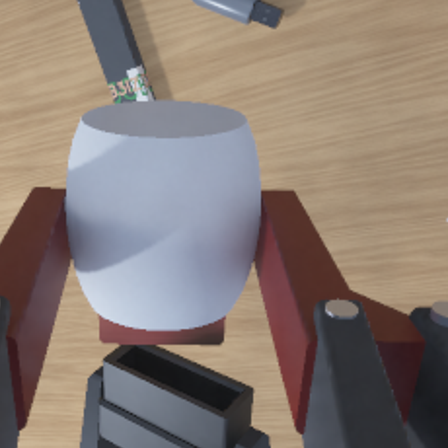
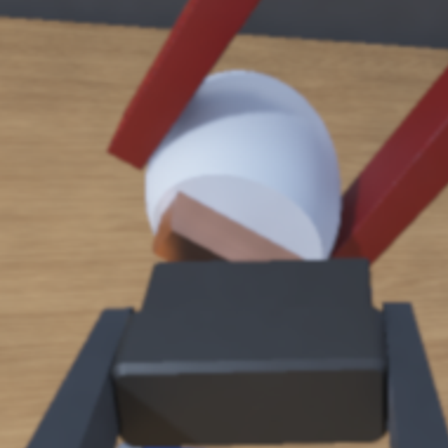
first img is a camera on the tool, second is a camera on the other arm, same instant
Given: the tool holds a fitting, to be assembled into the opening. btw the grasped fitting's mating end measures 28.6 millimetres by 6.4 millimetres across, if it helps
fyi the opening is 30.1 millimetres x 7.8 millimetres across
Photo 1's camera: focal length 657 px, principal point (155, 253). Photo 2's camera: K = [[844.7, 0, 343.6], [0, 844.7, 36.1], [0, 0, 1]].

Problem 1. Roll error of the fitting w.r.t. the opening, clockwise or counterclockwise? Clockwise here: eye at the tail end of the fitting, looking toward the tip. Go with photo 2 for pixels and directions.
counterclockwise

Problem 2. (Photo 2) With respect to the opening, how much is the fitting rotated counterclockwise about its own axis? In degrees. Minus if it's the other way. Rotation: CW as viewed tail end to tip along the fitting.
35

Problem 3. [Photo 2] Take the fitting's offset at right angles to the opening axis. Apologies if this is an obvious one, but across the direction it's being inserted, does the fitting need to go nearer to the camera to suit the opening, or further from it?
nearer

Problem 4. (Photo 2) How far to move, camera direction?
3.3 mm toward the camera.

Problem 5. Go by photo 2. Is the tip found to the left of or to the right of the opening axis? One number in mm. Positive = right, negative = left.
-5.4

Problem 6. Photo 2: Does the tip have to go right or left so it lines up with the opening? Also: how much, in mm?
right, 5.4 mm
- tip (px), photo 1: (161, 337)
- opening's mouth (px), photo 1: (176, 373)
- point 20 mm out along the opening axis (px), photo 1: (177, 300)
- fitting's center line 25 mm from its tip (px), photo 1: (162, 242)
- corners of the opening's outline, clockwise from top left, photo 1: (115, 358), (135, 343), (240, 390), (223, 409)
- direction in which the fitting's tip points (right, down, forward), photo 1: [0.00, 0.88, 0.47]
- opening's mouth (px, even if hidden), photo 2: (263, 291)
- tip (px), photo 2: (232, 278)
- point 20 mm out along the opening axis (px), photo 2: (270, 218)
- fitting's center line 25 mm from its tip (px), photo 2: (244, 195)
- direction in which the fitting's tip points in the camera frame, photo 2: [0.02, 0.40, -0.92]
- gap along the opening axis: 6.5 mm
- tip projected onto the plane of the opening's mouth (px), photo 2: (228, 304)
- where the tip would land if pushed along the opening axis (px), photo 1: (161, 359)
